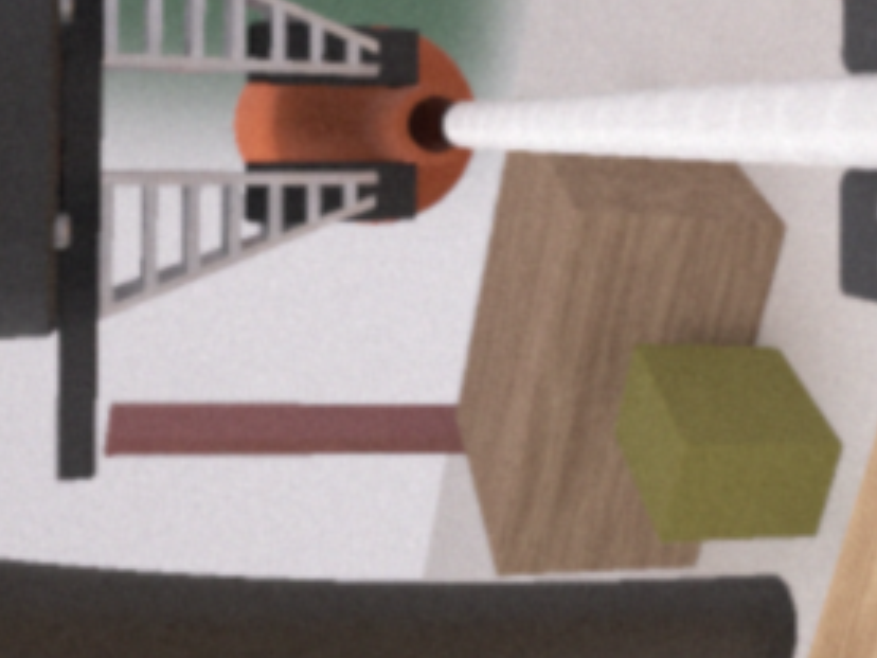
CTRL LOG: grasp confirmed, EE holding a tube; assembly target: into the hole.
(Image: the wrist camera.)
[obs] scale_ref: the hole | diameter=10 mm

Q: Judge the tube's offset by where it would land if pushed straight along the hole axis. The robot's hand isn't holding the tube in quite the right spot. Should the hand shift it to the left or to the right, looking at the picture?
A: It should shift it to the left.
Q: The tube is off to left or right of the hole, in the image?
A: Right
